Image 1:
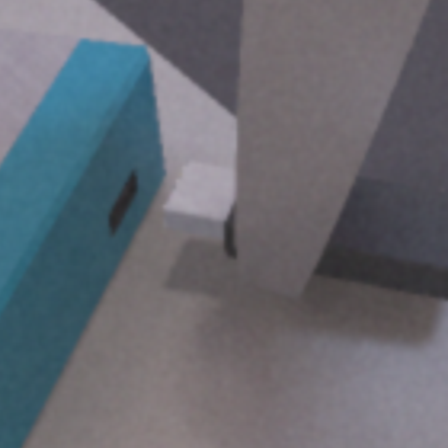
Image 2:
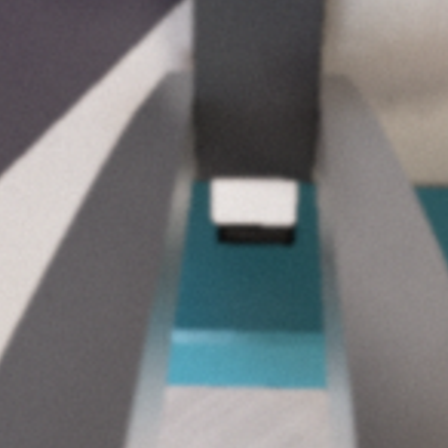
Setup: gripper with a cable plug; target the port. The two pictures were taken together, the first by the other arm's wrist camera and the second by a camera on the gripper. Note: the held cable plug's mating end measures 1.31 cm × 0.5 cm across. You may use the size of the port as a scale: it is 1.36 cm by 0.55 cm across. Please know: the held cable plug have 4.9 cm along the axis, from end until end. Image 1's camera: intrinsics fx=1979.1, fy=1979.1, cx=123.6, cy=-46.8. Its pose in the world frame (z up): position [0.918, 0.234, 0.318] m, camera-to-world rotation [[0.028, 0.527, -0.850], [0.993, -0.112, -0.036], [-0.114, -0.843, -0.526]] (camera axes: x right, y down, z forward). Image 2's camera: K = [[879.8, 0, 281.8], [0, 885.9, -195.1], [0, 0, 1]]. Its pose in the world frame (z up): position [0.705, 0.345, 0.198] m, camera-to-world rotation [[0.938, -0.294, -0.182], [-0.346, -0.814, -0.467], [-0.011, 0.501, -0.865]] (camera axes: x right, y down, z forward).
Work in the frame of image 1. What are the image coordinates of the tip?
(176, 194)
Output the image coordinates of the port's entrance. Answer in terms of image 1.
(123, 202)
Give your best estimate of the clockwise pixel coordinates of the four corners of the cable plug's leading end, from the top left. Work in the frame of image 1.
(188, 159), (189, 181), (165, 230), (163, 207)
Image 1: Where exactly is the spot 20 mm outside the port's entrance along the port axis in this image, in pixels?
(234, 218)
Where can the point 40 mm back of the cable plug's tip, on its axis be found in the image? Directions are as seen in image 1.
(409, 238)
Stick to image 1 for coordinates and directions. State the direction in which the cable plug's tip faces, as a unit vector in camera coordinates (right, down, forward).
[-0.94, -0.14, 0.32]
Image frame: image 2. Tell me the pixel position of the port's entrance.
(256, 230)
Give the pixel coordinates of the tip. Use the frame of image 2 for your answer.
(254, 210)
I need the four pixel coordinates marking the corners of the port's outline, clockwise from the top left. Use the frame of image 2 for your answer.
(218, 215), (295, 217), (295, 246), (215, 244)
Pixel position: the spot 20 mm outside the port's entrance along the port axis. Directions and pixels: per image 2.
(257, 152)
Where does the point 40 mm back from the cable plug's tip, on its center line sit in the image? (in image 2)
(258, 17)
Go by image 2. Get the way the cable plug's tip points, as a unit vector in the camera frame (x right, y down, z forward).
[-0.03, 0.89, 0.45]
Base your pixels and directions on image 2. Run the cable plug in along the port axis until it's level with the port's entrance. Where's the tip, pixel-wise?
(253, 248)
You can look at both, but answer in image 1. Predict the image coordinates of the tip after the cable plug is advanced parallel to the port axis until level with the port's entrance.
(122, 186)
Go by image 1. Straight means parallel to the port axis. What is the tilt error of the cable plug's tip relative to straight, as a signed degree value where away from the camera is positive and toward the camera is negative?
-2°
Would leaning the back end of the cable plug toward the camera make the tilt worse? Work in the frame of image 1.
No
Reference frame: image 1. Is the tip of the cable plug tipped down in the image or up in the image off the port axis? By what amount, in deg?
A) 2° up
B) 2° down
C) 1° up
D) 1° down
A
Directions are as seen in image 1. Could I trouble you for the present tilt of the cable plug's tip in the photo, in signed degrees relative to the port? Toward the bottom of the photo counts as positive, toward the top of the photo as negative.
-2°
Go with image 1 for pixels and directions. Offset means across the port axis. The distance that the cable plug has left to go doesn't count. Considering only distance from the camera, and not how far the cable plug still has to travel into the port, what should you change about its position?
Move it farther from the camera
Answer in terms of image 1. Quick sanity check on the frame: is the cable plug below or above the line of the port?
Above
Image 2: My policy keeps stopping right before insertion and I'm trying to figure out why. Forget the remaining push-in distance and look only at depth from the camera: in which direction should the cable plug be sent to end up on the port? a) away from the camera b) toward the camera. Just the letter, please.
a
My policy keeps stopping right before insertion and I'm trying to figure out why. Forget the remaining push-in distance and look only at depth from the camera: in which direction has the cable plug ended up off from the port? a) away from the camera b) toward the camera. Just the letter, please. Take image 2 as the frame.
b
